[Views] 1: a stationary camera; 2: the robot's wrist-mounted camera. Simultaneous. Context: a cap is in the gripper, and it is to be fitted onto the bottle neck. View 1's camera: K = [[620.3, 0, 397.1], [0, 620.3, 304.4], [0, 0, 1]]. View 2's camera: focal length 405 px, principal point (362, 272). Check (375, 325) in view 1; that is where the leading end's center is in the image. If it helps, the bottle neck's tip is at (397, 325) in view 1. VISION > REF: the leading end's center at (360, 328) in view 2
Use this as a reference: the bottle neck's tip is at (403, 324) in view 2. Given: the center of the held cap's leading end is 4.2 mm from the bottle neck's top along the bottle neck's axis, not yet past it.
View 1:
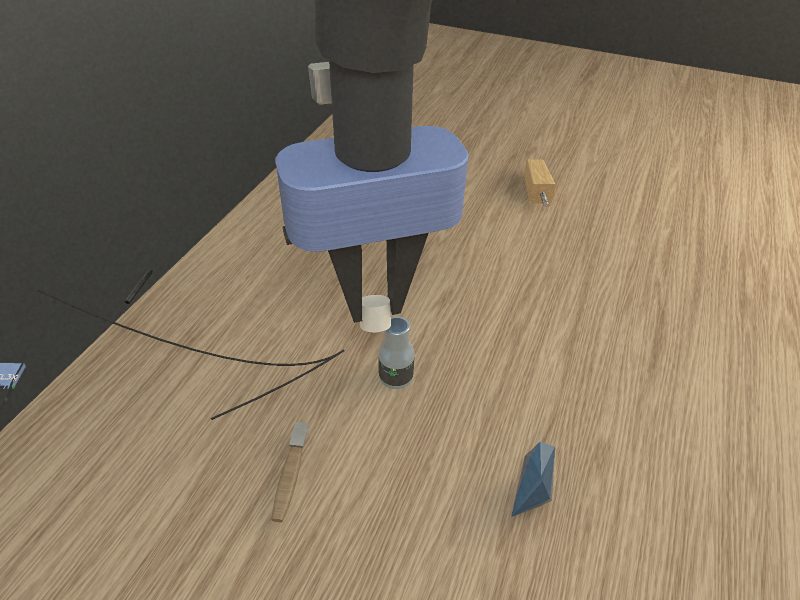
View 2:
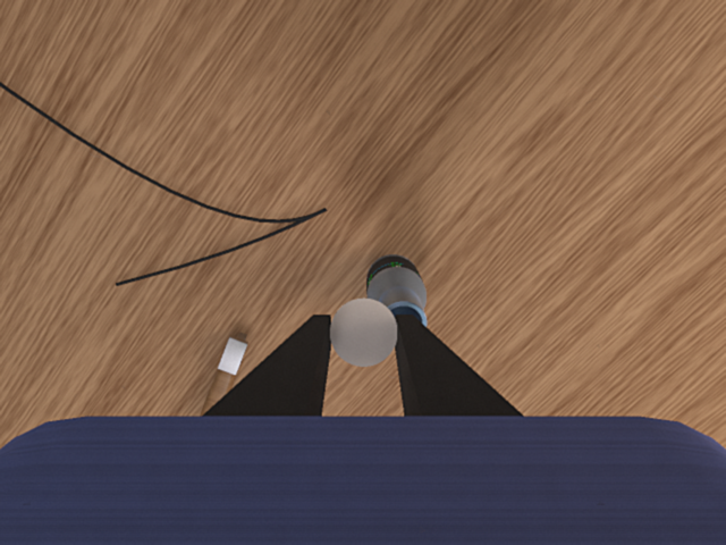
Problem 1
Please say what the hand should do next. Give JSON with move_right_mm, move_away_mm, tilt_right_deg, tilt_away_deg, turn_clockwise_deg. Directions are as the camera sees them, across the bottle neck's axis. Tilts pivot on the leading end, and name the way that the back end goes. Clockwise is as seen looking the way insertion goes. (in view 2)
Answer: {"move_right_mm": 17.3, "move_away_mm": 2.1, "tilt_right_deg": -5, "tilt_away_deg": 20, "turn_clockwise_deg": 0}

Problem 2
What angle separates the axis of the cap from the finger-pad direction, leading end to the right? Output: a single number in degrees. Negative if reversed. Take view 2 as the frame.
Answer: -3.2

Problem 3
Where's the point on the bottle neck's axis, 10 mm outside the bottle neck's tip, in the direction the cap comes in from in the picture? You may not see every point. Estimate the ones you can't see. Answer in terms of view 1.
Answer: (397, 316)

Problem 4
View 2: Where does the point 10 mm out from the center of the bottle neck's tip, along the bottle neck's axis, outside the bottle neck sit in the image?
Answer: (405, 334)

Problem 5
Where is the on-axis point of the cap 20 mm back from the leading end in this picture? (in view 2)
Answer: (363, 332)

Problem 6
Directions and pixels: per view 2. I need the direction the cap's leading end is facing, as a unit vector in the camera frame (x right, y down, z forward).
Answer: [-0.06, 0.07, 1.00]

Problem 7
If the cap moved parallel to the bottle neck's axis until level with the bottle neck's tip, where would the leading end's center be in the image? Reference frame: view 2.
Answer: (361, 324)

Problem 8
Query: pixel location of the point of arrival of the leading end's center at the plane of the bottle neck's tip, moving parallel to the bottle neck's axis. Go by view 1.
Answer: (375, 329)

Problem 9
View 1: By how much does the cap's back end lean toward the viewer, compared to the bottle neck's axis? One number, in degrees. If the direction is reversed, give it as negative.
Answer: -20.4
